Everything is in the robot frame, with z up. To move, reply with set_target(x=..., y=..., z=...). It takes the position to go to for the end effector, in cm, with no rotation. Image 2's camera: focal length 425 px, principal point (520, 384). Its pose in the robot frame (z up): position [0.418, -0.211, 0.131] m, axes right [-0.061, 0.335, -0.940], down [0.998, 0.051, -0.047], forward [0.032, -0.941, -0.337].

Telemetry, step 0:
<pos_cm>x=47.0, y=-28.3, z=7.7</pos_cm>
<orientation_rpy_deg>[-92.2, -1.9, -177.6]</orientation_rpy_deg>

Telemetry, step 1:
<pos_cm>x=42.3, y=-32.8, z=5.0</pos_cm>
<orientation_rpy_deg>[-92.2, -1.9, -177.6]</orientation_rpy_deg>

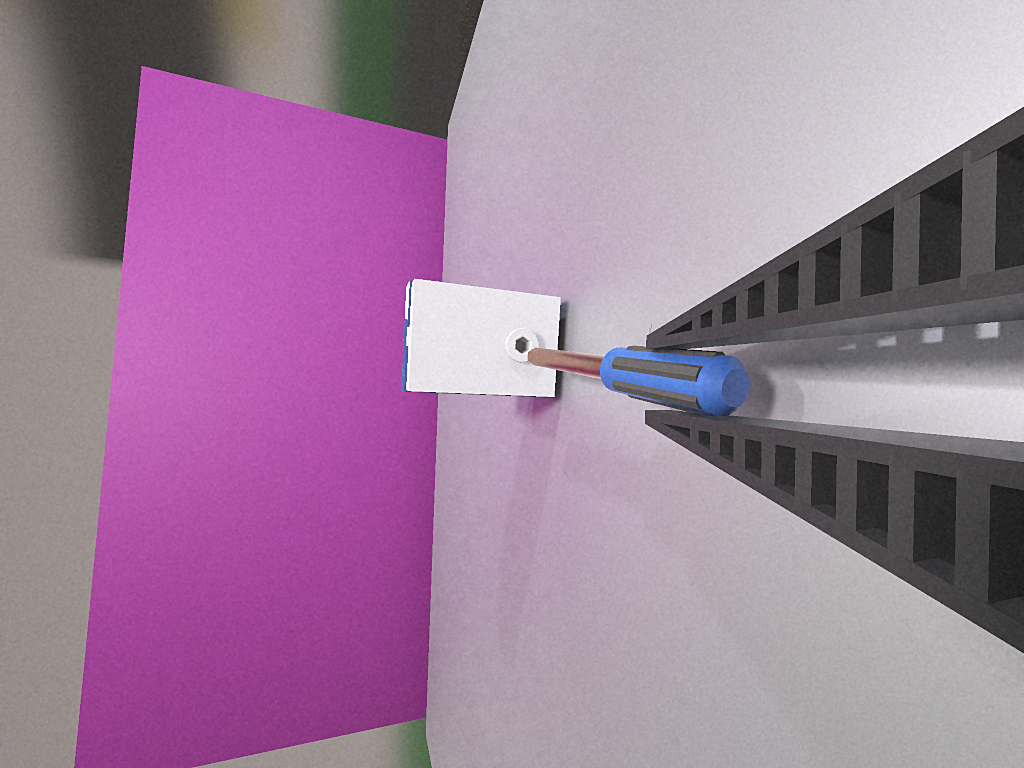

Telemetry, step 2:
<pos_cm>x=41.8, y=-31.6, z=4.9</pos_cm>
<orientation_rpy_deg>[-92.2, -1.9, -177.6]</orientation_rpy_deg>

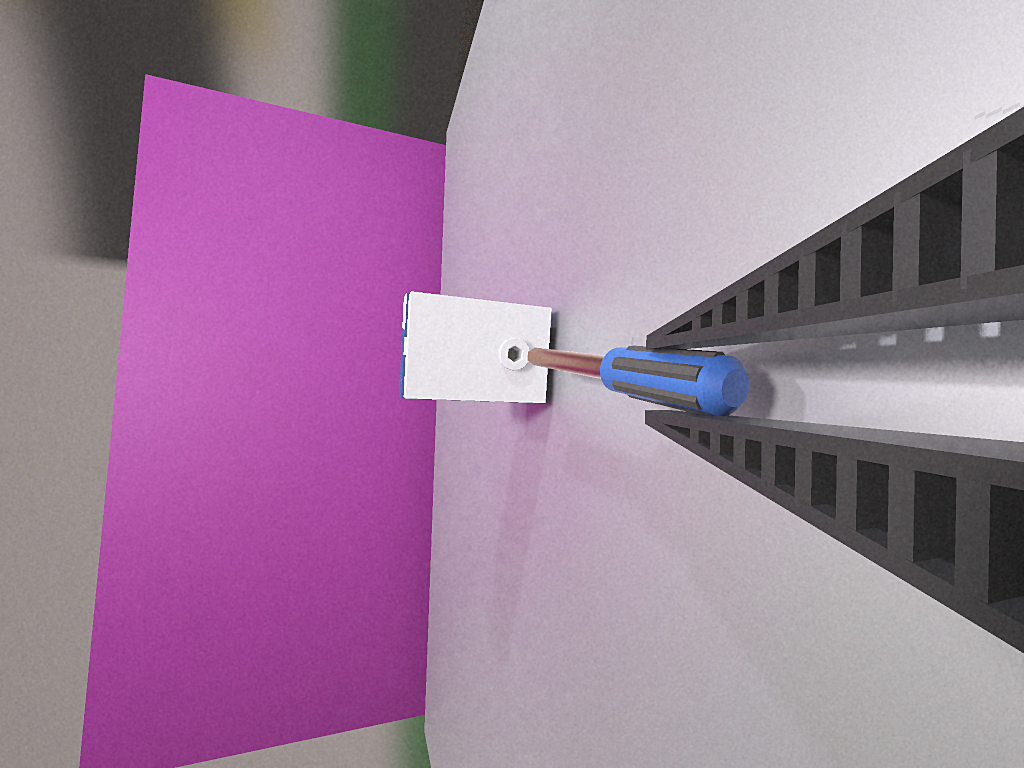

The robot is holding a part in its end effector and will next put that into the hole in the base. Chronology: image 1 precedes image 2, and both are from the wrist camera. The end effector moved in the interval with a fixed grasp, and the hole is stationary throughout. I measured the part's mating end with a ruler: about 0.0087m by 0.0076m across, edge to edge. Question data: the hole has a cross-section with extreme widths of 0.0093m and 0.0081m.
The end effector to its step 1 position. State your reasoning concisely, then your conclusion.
Now at x=41.8, y=-31.6, z=4.9
Move by x=0.5, y=-1.2, z=0.1
x: 41.8 + 0.5 = 42.3
y: -31.6 - 1.2 = -32.8
z: 4.9 + 0.1 = 5.0
=> set_target(x=42.3, y=-32.8, z=5.0)

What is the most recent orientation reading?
[-92.2, -1.9, -177.6]

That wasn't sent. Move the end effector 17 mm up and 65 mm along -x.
set_target(x=35.3, y=-31.6, z=6.6)
